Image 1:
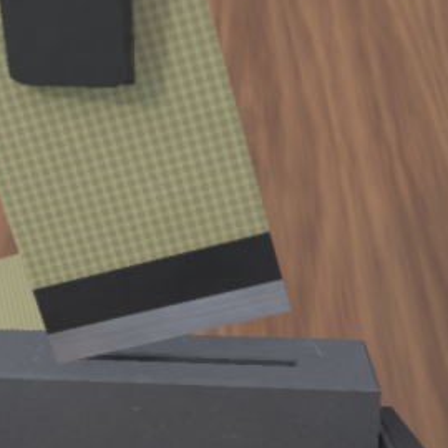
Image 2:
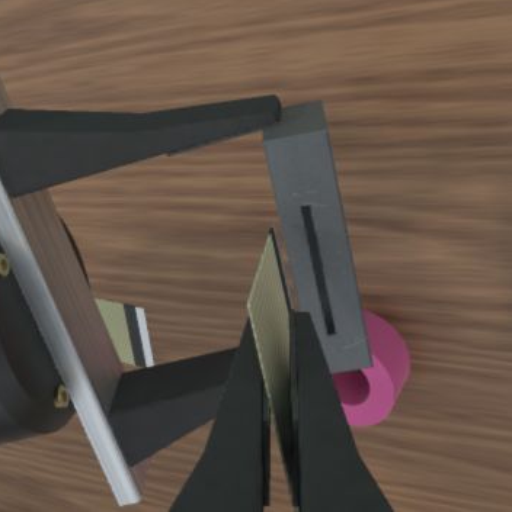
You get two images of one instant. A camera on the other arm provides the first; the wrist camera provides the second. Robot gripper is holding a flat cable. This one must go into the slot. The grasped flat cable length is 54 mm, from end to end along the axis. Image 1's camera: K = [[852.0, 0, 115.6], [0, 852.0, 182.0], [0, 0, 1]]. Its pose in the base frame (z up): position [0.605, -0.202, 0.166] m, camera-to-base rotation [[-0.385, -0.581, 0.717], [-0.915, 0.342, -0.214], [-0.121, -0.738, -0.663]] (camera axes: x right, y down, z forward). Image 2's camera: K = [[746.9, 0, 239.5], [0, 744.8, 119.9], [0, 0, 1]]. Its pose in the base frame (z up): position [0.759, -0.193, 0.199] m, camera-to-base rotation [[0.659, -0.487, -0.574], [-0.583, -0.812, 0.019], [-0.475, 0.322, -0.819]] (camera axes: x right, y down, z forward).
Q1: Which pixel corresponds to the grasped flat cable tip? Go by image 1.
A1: (171, 336)

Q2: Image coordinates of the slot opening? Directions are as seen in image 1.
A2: (175, 358)

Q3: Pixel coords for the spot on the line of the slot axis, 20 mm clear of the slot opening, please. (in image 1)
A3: (173, 209)

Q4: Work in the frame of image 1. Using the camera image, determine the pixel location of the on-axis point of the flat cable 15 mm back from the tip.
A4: (135, 221)

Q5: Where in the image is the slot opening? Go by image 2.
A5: (319, 273)

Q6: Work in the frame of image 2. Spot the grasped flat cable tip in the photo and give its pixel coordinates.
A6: (288, 294)

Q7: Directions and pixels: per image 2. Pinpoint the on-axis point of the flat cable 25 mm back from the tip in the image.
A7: (283, 337)

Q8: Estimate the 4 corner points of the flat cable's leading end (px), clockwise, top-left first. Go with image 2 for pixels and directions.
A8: (272, 226), (275, 226), (305, 361), (302, 361)

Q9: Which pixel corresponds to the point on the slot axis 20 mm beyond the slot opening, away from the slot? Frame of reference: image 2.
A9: (325, 329)

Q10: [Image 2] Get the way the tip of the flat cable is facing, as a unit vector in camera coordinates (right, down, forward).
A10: [0.10, -0.05, 0.99]

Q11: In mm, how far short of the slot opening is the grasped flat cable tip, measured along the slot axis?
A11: 6 mm

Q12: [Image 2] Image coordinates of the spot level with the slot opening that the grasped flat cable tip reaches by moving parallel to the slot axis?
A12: (288, 278)

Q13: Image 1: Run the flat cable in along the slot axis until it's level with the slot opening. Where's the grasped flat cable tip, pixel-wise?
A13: (172, 383)

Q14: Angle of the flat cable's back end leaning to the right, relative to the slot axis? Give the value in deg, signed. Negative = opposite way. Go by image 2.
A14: -2.0

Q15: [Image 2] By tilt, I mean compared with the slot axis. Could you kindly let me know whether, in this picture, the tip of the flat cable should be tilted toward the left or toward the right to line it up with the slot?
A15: The tip should be tilted toward the left.

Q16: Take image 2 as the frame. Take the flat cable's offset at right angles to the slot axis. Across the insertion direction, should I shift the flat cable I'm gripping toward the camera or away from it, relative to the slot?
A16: I should shift it toward the camera.

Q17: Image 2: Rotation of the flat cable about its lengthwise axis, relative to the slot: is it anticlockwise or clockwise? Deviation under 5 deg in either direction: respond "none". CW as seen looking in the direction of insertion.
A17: none

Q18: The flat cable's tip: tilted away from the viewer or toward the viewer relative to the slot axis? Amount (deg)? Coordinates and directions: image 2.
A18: 15.0 deg away

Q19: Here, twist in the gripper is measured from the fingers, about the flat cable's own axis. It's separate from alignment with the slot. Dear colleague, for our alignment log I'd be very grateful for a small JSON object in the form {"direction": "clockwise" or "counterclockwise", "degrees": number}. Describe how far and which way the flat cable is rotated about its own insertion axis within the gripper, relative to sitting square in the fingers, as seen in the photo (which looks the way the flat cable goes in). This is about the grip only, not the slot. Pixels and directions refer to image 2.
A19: {"direction": "counterclockwise", "degrees": 11.9}

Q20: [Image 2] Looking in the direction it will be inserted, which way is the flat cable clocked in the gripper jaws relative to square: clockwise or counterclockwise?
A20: Counterclockwise

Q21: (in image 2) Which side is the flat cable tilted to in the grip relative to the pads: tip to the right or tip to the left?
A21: Right

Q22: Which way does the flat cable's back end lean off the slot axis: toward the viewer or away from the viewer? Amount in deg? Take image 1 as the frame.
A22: 0.9 deg away
